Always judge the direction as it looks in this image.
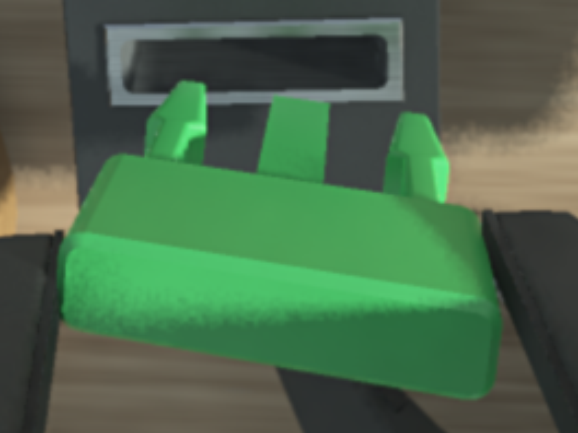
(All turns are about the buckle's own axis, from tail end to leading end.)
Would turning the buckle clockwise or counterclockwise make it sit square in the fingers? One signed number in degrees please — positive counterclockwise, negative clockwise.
+8
